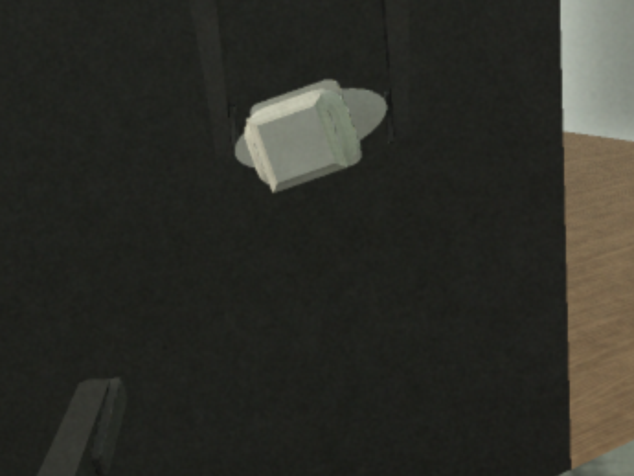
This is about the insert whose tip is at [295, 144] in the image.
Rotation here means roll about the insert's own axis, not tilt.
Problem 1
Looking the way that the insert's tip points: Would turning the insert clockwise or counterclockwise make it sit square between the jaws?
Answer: counterclockwise
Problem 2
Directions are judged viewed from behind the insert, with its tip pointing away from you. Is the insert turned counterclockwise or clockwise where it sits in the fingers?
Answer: clockwise
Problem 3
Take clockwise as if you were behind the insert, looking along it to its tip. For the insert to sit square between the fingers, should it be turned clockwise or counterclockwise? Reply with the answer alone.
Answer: counterclockwise
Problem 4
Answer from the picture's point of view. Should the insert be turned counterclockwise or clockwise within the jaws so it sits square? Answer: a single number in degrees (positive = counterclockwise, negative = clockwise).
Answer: -15
